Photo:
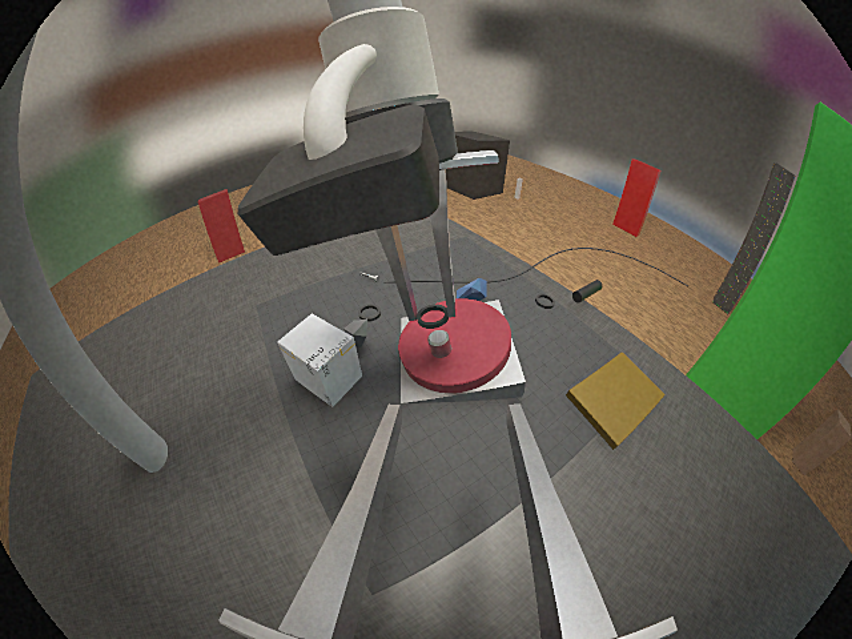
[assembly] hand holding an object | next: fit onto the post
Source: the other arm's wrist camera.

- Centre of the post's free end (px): (437, 336)
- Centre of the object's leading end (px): (433, 318)
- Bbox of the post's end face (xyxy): [429, 330, 446, 342]
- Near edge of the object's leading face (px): (436, 328)
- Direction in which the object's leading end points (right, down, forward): [0.17, 0.77, 0.62]
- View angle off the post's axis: 44°
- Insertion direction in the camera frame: [0.20, 0.72, 0.67]
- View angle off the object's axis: 51°
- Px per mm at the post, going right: 1.1
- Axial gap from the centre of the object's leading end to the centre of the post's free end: 2.57 cm
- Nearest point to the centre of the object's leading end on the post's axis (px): (432, 316)
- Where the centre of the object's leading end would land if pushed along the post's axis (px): (438, 337)

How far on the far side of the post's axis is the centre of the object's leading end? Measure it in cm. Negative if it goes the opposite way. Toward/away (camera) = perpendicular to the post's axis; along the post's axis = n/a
-0.22
